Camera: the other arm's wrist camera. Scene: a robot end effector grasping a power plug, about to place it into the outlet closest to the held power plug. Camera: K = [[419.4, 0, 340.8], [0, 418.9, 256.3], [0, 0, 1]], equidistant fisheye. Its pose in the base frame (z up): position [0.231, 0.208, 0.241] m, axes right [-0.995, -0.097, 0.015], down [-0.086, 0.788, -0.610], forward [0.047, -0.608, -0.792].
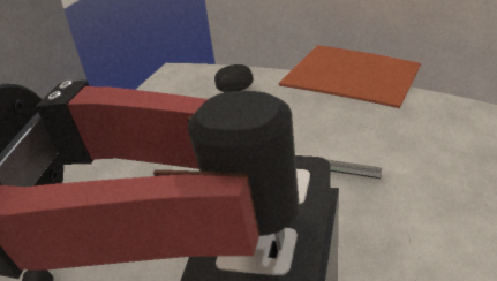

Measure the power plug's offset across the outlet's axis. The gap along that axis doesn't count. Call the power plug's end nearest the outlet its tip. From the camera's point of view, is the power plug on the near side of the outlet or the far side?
The far side.

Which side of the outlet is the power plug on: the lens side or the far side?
the far side

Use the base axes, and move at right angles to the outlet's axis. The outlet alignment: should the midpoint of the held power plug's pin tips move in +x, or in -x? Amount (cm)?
+x, 0.20 cm

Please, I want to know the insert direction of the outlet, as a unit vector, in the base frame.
[0.00, 0.00, -1.00]
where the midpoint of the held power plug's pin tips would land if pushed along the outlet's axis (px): x=263, y=241

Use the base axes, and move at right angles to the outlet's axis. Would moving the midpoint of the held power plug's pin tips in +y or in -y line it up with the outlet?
+y

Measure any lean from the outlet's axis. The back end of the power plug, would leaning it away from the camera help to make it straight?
Yes

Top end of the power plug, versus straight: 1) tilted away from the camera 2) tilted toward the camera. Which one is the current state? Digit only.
2
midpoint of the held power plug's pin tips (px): x=263, y=241

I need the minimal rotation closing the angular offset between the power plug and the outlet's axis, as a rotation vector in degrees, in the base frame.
[3, 0, 0]
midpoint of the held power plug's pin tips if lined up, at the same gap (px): x=256, y=247
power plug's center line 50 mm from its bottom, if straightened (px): x=241, y=120
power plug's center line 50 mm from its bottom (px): x=240, y=126
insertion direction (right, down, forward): [-0.02, 0.61, 0.79]
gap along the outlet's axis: 0.03 cm
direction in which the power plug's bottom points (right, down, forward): [-0.02, 0.57, 0.82]

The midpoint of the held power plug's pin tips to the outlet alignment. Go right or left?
left

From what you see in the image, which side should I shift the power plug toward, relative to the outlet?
The left
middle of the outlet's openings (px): x=256, y=247
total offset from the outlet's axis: 0.34 cm
